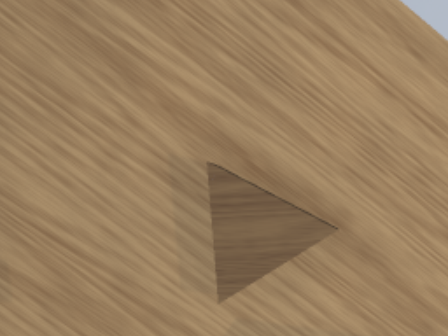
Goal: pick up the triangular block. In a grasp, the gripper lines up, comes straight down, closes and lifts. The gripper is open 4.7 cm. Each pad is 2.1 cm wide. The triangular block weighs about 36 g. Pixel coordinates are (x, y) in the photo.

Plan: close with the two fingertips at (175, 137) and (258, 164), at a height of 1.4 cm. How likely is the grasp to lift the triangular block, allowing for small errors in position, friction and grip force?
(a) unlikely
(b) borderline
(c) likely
a
